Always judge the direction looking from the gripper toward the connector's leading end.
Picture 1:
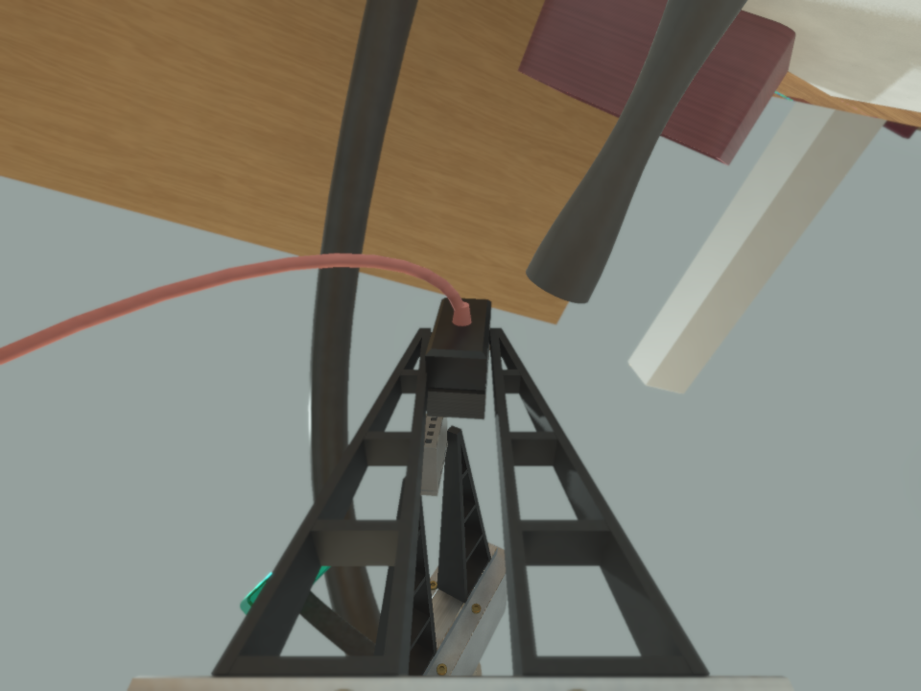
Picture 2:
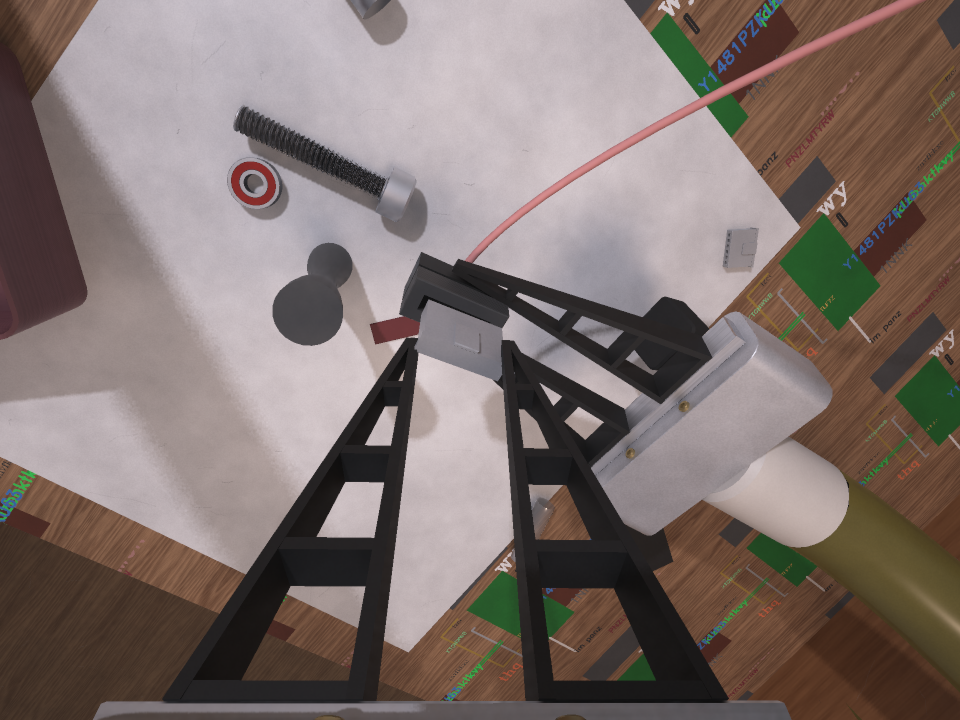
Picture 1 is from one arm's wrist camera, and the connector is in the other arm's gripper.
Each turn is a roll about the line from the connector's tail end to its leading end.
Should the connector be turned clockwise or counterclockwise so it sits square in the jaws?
counterclockwise
